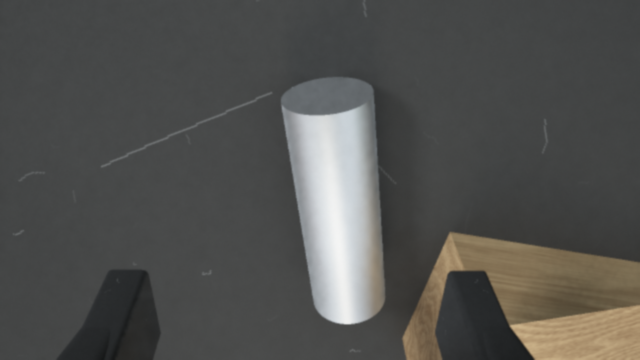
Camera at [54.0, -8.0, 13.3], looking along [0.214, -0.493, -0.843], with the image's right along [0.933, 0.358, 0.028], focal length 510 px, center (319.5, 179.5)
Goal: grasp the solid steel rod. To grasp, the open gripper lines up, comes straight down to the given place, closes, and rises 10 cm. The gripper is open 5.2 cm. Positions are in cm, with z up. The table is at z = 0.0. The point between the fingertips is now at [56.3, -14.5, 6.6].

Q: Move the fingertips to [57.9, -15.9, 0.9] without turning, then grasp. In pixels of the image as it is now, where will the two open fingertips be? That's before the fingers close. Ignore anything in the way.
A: [249, 205] and [423, 206]

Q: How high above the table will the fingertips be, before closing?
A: 0.9 cm

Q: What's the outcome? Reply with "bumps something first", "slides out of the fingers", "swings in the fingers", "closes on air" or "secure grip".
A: secure grip

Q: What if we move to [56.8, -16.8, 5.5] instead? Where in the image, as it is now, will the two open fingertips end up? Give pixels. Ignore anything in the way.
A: [171, 343] and [401, 342]

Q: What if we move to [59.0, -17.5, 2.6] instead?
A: [263, 291] and [442, 291]

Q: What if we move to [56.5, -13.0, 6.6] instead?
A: [188, 244] and [495, 245]

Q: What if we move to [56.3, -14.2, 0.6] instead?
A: [210, 134] and [397, 136]
